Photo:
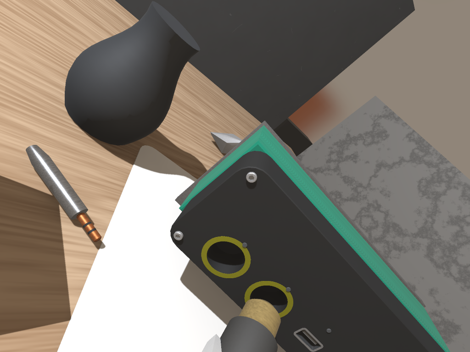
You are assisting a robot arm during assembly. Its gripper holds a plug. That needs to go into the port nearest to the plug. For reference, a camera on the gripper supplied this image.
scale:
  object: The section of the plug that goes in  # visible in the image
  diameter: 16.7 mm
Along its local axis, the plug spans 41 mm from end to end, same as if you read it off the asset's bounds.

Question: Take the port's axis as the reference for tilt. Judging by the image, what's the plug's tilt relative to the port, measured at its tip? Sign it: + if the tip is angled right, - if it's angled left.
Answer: 16°
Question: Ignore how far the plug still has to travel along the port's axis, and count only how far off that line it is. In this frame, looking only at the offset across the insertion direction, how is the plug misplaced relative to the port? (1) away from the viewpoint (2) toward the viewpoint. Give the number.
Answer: 1
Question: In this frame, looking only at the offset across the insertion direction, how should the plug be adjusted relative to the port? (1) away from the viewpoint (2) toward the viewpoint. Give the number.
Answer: 2
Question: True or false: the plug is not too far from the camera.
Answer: False
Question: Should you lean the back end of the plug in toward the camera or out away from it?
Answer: toward
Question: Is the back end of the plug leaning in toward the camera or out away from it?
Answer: away
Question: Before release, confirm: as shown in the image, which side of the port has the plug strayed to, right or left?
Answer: Left
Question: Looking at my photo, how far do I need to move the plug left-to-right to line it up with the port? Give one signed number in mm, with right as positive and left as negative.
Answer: +1.6 mm
